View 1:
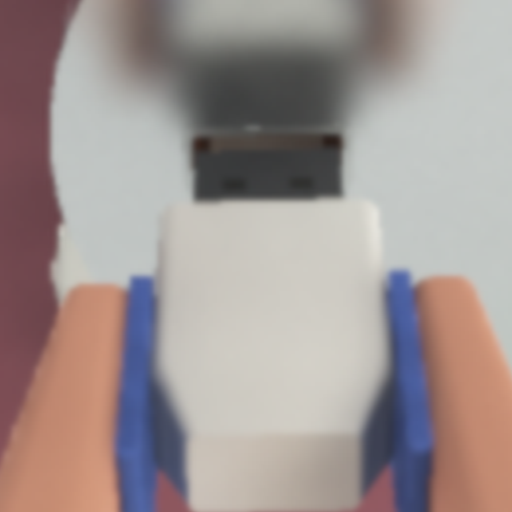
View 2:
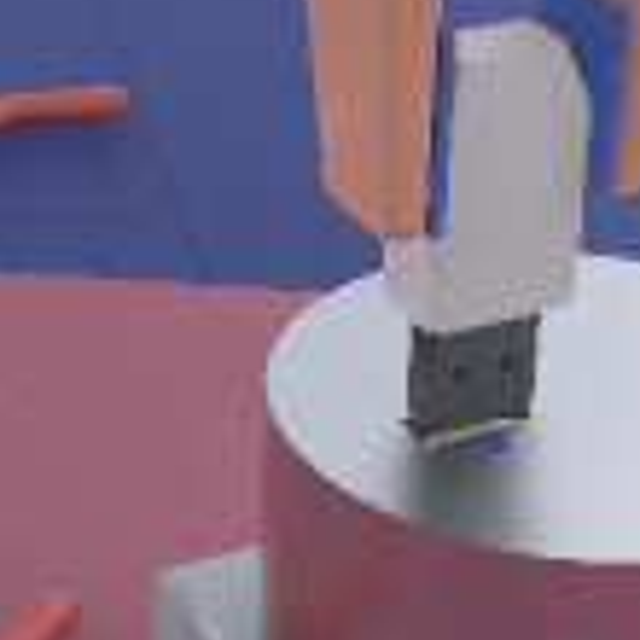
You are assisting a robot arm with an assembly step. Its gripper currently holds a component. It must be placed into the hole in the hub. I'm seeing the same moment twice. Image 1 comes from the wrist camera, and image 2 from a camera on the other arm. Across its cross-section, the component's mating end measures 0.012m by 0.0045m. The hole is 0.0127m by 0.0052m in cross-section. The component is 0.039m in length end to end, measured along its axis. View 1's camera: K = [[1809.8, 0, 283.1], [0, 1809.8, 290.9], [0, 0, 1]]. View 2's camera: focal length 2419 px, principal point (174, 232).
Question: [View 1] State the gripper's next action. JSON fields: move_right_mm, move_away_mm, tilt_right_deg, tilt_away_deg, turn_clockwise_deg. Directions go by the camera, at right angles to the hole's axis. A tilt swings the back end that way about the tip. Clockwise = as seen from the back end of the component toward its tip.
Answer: {"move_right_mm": 0.0, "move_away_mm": -0.2, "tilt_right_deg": 0, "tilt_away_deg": 0, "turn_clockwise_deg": 0}
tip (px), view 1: (267, 171)
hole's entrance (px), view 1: (267, 161)
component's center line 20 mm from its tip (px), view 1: (270, 310)
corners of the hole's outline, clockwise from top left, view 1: (190, 136), (343, 132), (343, 186), (192, 189)
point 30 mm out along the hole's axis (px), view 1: (273, 379)
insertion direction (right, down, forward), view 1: [-0.02, -0.57, 0.82]
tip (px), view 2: (469, 408)
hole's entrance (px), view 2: (467, 419)
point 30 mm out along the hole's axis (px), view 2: (488, 139)
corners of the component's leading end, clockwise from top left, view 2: (404, 411), (509, 385), (534, 406), (428, 432)
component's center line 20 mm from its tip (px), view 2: (482, 224)
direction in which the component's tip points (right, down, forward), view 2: [-0.01, 0.90, 0.44]
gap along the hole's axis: 1.3 mm
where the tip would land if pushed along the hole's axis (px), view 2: (468, 420)
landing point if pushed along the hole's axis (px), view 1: (267, 163)
